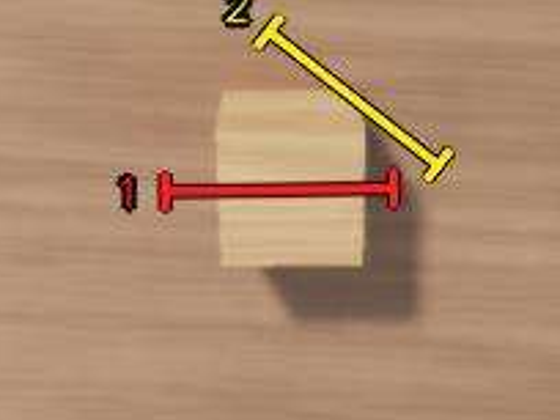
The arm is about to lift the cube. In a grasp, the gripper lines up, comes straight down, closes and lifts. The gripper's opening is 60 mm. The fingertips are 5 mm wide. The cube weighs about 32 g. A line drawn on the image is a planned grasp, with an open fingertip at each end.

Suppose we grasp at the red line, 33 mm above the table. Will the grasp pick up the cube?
Yes.
